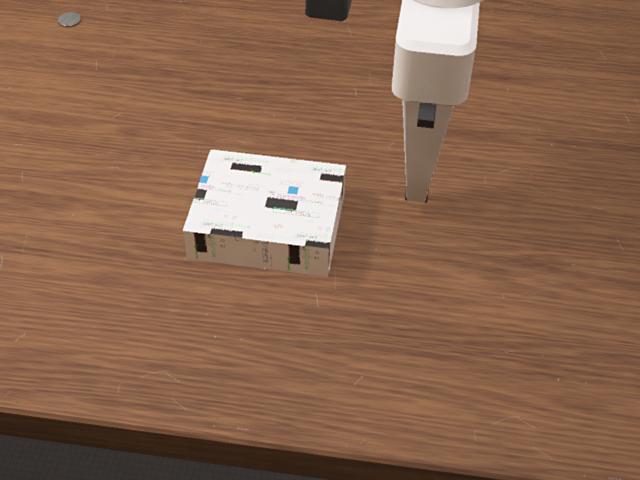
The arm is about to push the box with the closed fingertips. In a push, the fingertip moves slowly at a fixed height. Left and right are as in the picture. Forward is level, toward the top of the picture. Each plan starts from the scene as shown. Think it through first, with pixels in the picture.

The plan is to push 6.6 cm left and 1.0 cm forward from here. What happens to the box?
Center of mass: (267, 211)
Path: (416, 193) to (314, 181)
Looking along the push, its line passes 3.3 cm right of the center of mass.
Pushing on the right turns it counterclockwise.
Answer: It slides, and turns counterclockwise by about 15° (seen from above).

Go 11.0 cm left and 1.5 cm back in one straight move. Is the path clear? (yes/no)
Path of the gripper's tip: (416, 193) to (244, 209)
Height above the table: 1.2 cm to 1.2 cm
After 4.2 cm, a finger hits the box at (344, 171).
Answer: no
